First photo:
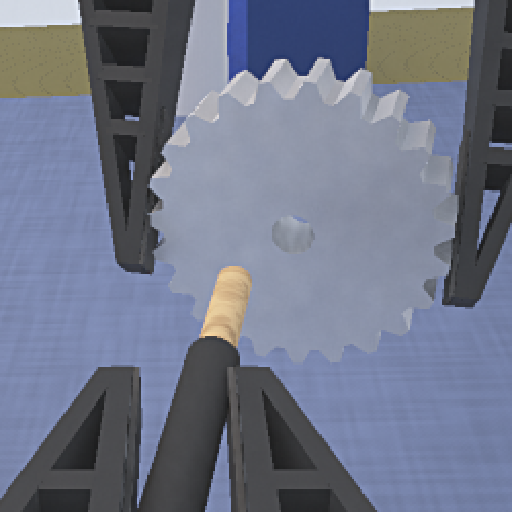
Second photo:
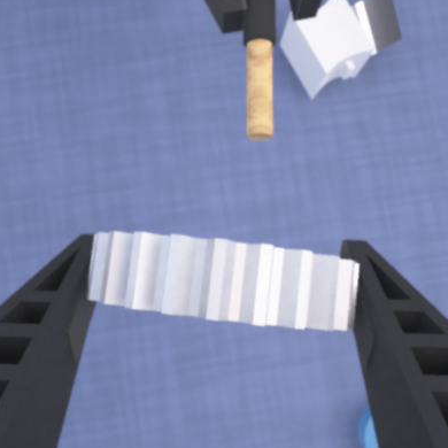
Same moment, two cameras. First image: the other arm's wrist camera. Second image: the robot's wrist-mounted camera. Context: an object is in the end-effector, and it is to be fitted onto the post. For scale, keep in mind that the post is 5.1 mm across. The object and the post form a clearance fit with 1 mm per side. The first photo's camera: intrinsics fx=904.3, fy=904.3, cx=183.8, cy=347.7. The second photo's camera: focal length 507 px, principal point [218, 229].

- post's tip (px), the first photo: [234, 281]
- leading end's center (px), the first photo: [292, 235]
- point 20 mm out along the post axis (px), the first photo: [251, 220]
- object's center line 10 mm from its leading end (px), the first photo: [304, 209]
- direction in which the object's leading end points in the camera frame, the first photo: [-0.29, 0.54, -0.79]
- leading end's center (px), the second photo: [225, 251]
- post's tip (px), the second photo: [260, 136]
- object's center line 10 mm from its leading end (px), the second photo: [220, 301]
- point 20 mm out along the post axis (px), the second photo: [260, 236]
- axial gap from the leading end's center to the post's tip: 22.7 mm
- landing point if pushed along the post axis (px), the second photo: [225, 141]
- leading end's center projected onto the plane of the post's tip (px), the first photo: [279, 305]
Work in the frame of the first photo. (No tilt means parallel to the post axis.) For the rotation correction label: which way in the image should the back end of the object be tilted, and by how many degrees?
Left, 6.4°
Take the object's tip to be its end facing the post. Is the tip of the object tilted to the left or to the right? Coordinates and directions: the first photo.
The tip is tilted to the left.
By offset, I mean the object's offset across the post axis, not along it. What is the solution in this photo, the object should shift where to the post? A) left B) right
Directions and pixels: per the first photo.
A
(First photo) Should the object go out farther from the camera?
No
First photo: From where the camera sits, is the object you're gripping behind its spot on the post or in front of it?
Behind
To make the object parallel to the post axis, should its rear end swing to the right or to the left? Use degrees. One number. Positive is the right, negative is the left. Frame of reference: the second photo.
6.4
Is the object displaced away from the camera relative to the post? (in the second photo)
Yes
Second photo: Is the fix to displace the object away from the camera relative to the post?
No
